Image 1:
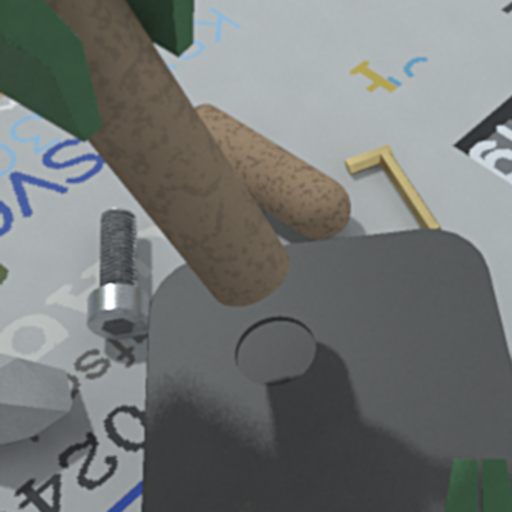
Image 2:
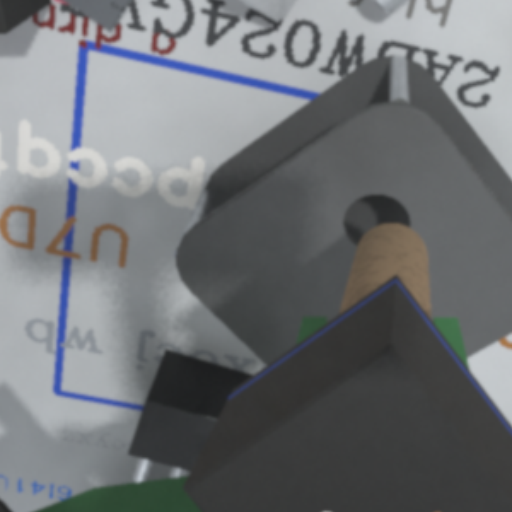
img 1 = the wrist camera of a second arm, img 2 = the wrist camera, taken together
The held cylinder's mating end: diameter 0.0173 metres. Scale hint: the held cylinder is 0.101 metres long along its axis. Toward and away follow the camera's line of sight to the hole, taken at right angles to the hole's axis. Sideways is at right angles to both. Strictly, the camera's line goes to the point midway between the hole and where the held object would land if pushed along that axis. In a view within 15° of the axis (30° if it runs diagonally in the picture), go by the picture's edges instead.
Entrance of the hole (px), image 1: (275, 350)
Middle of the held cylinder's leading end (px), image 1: (250, 273)
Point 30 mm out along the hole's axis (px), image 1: (250, 276)
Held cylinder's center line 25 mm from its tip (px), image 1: (188, 187)
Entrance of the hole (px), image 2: (376, 223)
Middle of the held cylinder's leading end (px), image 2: (391, 258)
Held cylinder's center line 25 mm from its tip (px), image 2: (388, 293)
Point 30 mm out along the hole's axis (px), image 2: (374, 290)
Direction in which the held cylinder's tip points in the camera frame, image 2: [0.03, -0.14, 0.99]
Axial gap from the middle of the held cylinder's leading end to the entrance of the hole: 23 mm
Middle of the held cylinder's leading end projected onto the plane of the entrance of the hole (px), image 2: (391, 209)
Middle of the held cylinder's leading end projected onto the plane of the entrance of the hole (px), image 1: (269, 329)
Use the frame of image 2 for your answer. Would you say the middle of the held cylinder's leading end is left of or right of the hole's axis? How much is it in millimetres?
4 mm right
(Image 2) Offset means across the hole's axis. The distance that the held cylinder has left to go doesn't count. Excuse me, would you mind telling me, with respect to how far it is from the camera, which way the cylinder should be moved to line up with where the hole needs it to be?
Farther from the camera
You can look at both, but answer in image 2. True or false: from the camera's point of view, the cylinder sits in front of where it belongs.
True
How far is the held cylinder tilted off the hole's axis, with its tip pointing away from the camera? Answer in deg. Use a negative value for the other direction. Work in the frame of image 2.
+17
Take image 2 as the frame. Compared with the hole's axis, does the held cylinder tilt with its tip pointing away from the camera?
Yes
